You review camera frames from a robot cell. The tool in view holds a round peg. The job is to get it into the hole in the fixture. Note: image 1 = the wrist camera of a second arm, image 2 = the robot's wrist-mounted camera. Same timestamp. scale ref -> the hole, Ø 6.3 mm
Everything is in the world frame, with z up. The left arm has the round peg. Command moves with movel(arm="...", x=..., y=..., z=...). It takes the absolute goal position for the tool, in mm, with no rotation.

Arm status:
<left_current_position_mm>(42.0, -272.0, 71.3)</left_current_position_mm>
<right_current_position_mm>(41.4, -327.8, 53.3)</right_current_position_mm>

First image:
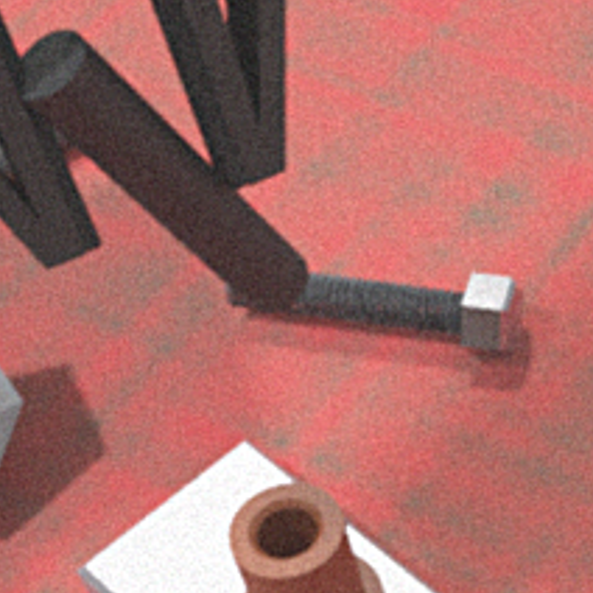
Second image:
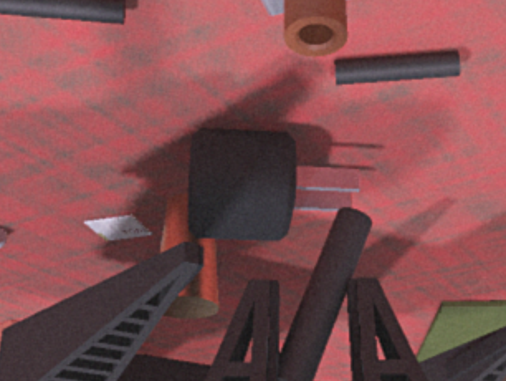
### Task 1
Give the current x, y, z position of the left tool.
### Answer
(42.0, -272.0, 71.3)
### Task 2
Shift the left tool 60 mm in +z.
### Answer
movel(arm="left", x=42.0, y=-272.0, z=131.3)
